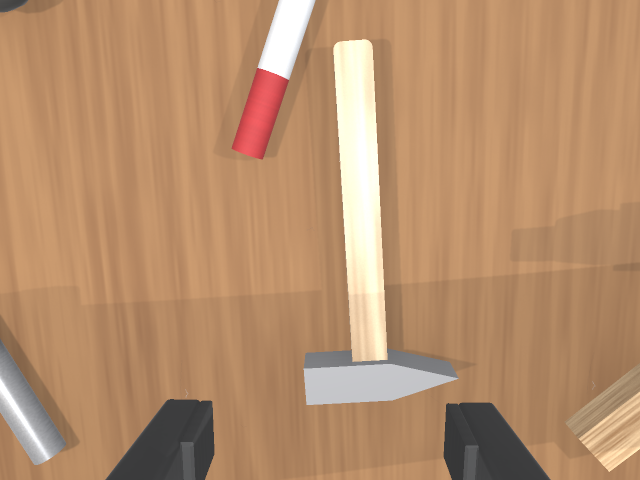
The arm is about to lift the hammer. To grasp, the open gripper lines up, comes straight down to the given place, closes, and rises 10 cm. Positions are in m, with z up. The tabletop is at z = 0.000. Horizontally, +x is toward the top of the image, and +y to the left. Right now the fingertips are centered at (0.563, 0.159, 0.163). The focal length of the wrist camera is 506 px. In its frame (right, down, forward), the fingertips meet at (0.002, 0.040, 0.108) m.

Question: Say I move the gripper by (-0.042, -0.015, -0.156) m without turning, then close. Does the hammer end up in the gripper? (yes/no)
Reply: yes

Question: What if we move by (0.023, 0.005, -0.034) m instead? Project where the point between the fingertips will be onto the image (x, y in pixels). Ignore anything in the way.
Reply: (312, 280)

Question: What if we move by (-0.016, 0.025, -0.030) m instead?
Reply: (238, 422)

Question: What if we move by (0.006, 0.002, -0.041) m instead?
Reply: (320, 331)

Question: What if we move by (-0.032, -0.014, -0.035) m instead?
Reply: (375, 464)

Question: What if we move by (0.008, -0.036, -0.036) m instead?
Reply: (458, 331)

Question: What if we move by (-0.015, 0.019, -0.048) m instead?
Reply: (269, 388)

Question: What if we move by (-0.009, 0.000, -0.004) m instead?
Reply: (328, 455)
